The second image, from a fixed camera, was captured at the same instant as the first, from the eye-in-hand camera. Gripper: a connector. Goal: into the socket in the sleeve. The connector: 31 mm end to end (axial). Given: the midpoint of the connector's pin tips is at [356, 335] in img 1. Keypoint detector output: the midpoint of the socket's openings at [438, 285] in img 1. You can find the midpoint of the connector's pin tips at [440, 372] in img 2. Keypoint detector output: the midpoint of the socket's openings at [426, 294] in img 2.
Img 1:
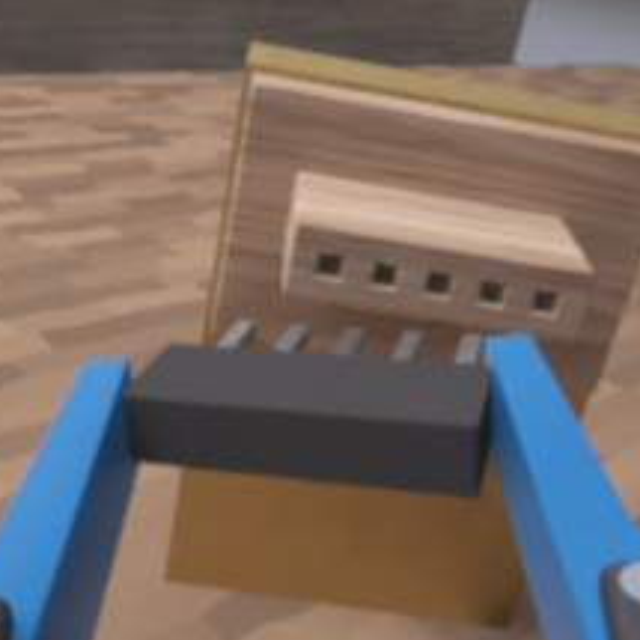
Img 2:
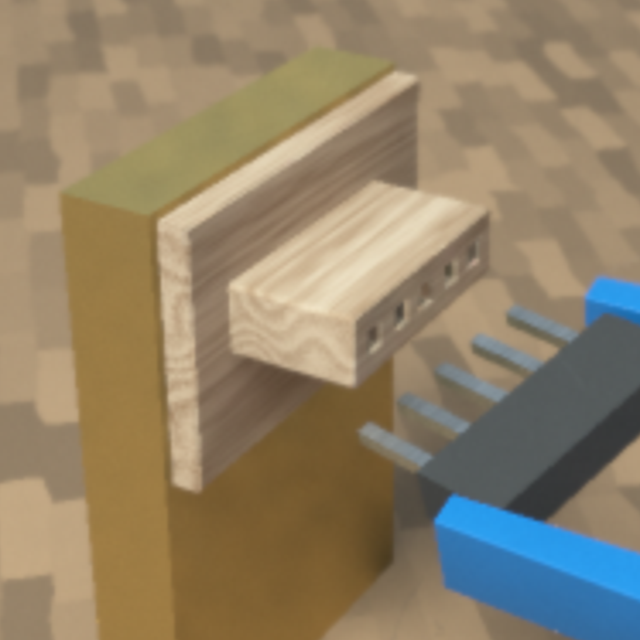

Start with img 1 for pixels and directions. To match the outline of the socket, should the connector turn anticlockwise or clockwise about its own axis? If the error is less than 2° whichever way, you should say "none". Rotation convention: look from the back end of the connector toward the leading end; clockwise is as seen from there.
Clockwise
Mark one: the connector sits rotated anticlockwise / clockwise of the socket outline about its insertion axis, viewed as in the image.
anticlockwise
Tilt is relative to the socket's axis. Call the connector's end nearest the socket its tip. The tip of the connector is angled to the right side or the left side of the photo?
It is angled to the right side.
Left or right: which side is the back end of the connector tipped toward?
Left
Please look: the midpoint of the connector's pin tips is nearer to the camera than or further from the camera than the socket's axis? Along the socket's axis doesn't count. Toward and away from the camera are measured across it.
Further
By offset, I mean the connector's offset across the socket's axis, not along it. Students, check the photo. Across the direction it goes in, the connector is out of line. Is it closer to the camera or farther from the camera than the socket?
Farther
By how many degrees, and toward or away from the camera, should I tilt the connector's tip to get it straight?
7 degrees, toward the camera.
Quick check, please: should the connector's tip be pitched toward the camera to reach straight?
Yes
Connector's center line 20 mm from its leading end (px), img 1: [317, 401]
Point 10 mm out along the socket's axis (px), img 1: [447, 316]
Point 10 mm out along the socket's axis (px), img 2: [484, 309]
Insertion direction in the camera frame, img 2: [-0.88, -0.23, 0.43]
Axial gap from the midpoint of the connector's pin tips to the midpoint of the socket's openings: 9 mm
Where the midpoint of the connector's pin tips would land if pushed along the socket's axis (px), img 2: [390, 357]
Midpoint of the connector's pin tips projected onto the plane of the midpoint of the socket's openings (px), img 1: [354, 307]
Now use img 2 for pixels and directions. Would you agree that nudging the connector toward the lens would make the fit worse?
Yes
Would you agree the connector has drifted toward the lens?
Yes
